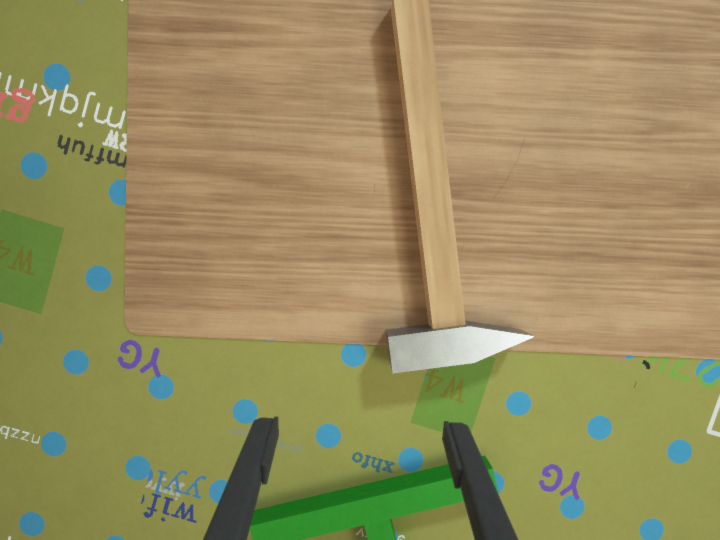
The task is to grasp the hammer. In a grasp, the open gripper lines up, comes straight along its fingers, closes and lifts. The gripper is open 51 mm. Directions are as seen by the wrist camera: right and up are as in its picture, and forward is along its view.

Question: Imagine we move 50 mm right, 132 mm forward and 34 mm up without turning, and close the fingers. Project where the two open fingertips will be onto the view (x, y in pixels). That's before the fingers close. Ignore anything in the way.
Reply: (400, 293) and (486, 295)

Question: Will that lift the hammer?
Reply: Yes.

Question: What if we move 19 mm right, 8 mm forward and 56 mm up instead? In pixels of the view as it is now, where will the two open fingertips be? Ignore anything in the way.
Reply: (340, 244) and (495, 249)

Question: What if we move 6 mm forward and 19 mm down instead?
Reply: (281, 477) and (439, 480)

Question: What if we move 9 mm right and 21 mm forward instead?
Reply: (314, 405) and (457, 409)
